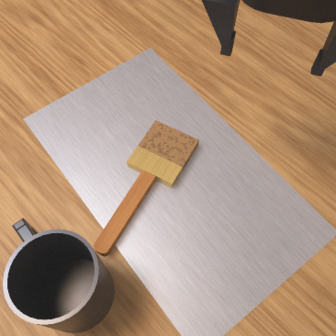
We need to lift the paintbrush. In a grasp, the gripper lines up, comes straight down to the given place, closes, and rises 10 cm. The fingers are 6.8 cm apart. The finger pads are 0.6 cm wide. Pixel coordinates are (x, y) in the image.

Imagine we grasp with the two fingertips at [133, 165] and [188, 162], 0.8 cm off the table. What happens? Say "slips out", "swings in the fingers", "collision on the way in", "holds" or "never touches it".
collision on the way in
